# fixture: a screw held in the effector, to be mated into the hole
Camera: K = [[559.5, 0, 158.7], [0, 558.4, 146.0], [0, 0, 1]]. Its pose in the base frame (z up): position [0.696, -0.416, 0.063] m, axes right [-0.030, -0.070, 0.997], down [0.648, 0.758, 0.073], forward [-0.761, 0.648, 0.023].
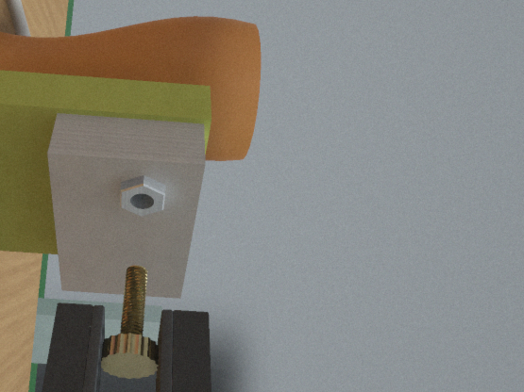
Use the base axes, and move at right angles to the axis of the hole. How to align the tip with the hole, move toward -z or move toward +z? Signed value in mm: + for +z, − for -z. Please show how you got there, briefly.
Move to the right ≈ 0.0 mm, along [0.00, 0.00, 1.00]
Move further from the camera ≈ 1.5 mm, along [-0.07, 1.00, 0.00]
z: 0.0 × 1.0 + 1.5 × 0.0 = 0.0 mm
=> 0.0
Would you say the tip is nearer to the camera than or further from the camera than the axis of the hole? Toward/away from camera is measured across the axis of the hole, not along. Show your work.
Tip at (136, 270), hole at (142, 201)
Gap along the axis ≈ 21.8 mm
Pushed straight in, it lands at (142, 197)
Its miss has a component of 3.8 px nearer to the camera
Scale that way ≈ 2.49 px/mm
Offset = 3.8 / 2.49 = 1.5 mm
=> Nearer
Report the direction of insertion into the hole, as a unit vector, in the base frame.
[-1.00, -0.07, 0.00]
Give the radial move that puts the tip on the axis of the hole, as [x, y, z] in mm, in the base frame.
[-0.1, 1.5, 0.0]
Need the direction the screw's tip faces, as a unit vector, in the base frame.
[-1.00, -0.07, 0.01]
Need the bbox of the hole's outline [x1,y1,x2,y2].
[130, 193, 154, 209]
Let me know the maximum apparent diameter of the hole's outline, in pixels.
24 px
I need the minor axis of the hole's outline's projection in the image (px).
15 px
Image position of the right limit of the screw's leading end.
(147, 271)
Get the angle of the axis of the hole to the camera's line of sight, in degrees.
50°
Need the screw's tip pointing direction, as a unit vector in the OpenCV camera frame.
[0.04, -0.70, 0.71]
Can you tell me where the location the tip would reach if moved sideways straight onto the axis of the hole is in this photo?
(136, 274)
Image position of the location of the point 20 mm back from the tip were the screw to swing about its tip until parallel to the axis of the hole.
(130, 354)
